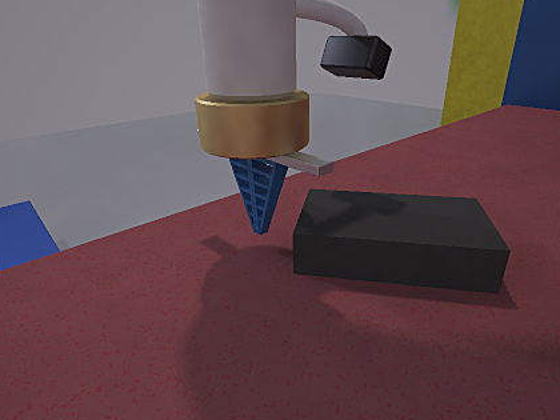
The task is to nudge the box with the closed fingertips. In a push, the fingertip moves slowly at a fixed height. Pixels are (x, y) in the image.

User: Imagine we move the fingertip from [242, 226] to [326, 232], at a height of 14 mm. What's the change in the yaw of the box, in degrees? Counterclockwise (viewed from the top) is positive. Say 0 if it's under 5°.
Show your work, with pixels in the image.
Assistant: In the image, it goes mostly right.
The center of mass is at [390, 233].
The push's line passes through the center of mass.
Pushing right, through the center of mass, slides it with almost no turn.
Answer: 0
